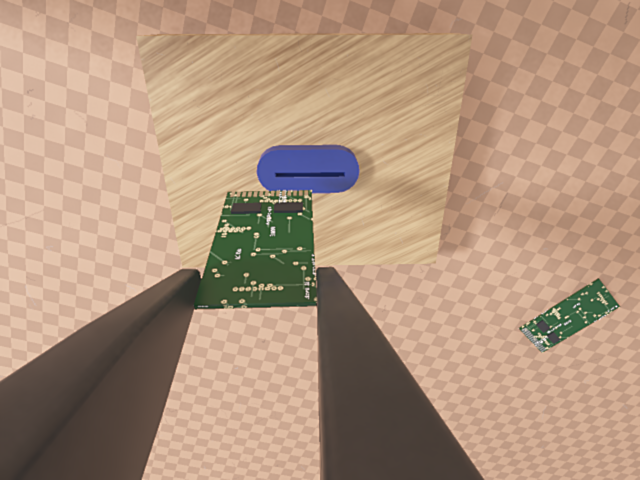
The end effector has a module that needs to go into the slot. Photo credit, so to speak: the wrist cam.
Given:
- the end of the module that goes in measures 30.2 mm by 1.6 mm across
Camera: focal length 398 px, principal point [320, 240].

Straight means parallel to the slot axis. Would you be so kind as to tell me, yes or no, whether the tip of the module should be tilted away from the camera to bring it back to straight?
Yes
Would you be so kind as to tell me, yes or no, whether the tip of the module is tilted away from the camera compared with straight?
No
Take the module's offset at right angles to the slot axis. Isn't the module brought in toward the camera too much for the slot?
Yes
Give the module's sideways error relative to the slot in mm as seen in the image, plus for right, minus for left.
-15.1 mm
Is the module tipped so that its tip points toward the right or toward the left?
Its tip points toward the left.
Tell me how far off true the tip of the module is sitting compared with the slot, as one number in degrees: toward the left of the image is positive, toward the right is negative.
2°
